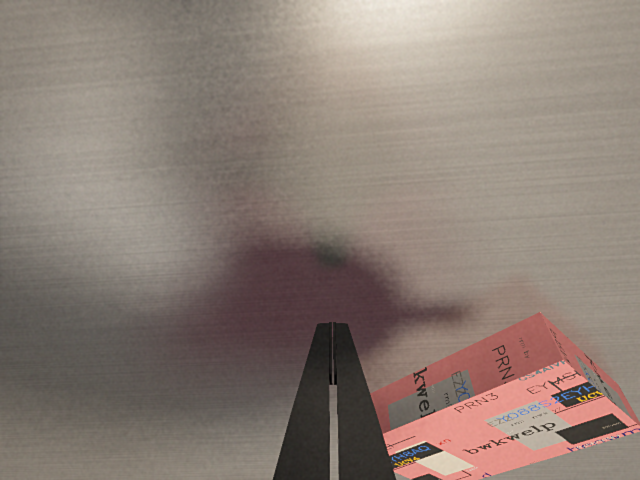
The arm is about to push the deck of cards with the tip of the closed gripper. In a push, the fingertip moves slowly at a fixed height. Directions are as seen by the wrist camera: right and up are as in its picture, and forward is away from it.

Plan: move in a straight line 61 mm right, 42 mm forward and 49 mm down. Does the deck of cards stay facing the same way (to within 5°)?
Yes.
